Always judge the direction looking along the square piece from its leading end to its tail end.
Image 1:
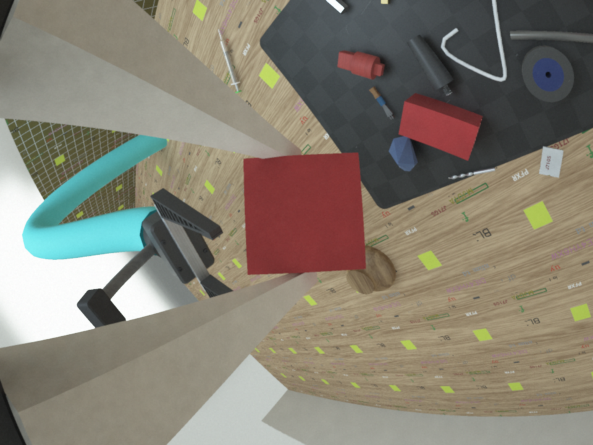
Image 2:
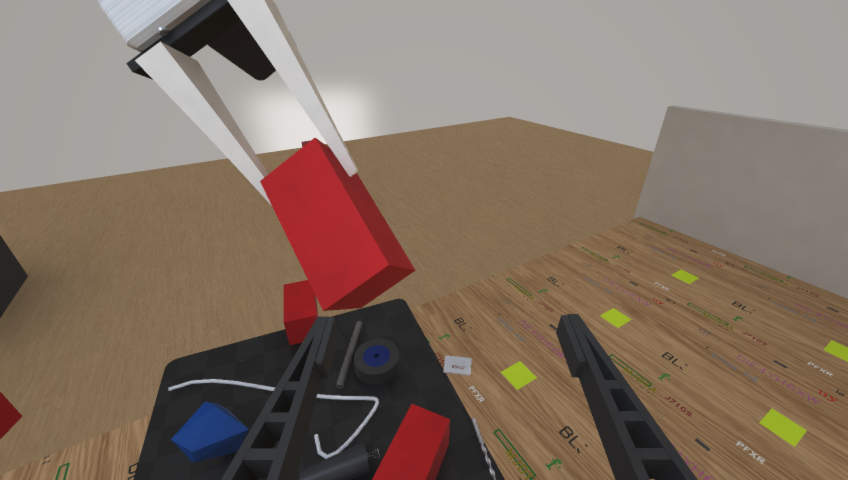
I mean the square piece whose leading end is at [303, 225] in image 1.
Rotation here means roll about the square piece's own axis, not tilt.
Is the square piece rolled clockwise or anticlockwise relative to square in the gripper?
Anticlockwise
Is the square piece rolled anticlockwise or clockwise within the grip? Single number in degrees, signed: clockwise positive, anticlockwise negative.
-4
